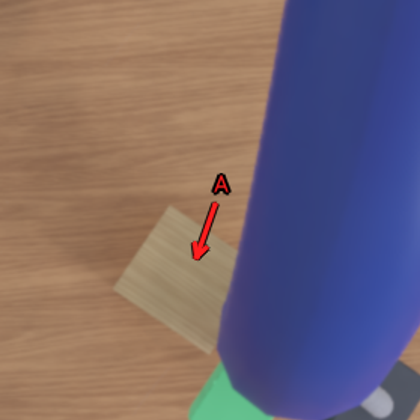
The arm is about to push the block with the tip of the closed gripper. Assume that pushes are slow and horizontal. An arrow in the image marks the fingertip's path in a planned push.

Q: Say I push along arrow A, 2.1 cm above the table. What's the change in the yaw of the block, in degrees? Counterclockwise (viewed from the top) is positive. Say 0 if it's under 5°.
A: 0
